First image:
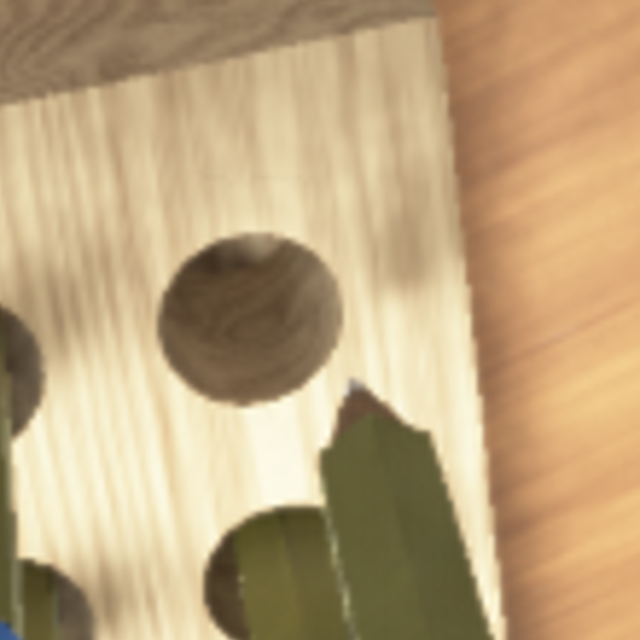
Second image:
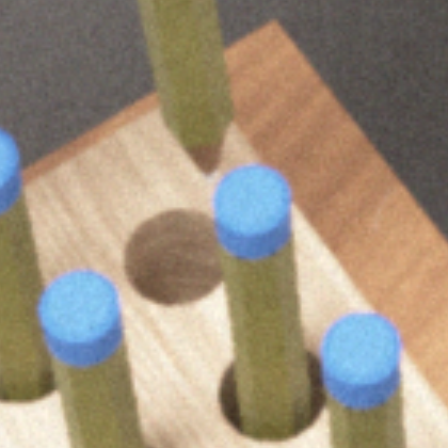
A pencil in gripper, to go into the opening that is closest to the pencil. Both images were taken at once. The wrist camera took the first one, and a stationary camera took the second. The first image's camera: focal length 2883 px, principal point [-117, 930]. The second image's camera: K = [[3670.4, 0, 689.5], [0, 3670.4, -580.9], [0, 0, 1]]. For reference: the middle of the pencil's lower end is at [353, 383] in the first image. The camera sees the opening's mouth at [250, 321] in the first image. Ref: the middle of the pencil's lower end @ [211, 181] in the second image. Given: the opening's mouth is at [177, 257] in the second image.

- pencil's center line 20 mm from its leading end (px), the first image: [381, 489]
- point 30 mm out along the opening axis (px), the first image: [287, 482]
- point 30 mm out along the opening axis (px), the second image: [161, 155]
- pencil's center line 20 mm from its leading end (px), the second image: [197, 107]
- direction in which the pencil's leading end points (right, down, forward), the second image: [0.00, 0.66, 0.75]
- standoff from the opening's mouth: 15.2 mm
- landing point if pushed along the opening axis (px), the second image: [218, 232]
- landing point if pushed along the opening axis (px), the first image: [331, 306]
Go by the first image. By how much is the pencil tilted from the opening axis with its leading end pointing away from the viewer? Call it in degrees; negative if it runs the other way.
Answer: +2.4
